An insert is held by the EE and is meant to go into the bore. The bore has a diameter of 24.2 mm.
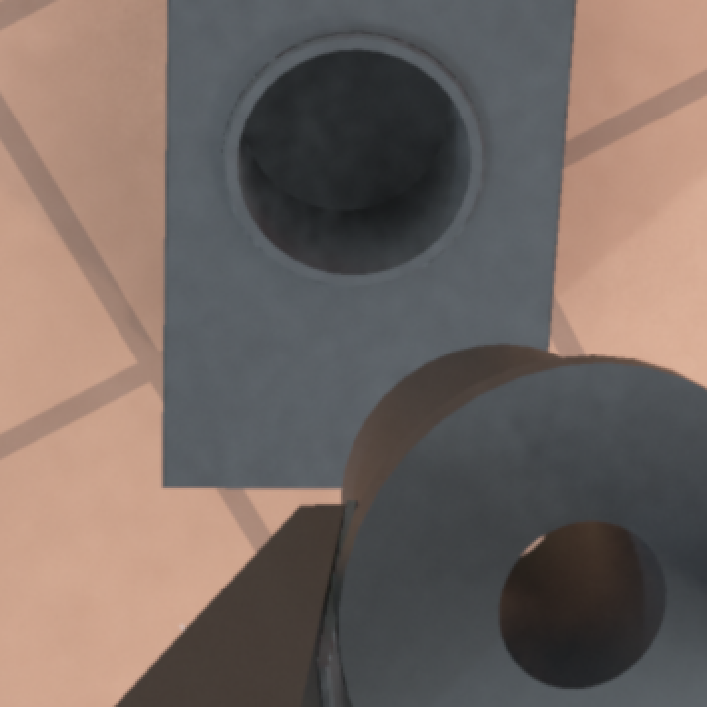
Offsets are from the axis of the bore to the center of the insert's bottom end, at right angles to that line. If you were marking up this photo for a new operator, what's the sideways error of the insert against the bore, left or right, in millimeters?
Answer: Right, 5.1 mm

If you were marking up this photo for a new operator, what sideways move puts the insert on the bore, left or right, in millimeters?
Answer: Left, 5.1 mm

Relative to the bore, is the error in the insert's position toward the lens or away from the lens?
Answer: Away from the lens

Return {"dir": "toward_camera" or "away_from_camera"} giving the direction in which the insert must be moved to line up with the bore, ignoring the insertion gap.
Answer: {"dir": "toward_camera"}

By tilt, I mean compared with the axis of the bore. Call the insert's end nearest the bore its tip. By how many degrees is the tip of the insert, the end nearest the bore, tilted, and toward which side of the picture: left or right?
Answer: 10° to the left

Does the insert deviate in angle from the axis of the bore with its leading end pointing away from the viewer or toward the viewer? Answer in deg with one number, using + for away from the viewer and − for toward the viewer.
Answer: 5
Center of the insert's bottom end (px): (492, 494)
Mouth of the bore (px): (355, 164)
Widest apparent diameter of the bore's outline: 234 px
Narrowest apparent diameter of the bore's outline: 224 px
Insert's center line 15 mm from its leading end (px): (555, 570)
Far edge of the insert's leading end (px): (525, 632)
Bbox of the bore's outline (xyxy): [237, 49, 471, 274]
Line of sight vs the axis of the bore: 15°
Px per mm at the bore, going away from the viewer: 9.3
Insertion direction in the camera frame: [-0.10, -0.28, 0.96]
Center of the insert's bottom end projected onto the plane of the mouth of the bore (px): (424, 249)
